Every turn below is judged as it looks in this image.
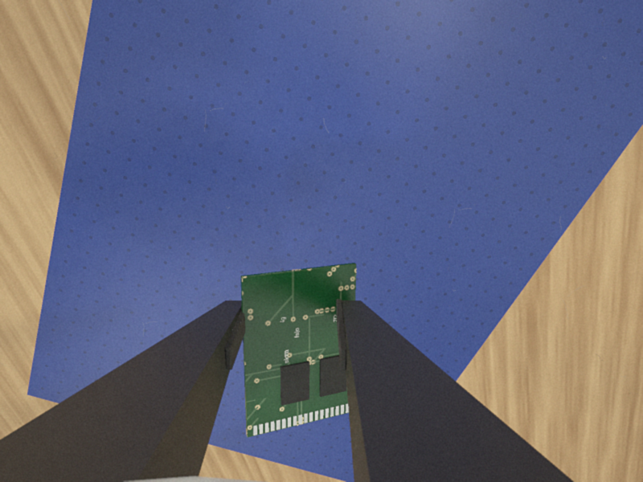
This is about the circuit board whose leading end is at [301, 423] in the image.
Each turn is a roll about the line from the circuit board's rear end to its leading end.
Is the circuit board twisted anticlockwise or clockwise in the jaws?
Anticlockwise

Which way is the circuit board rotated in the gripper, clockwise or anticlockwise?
Anticlockwise
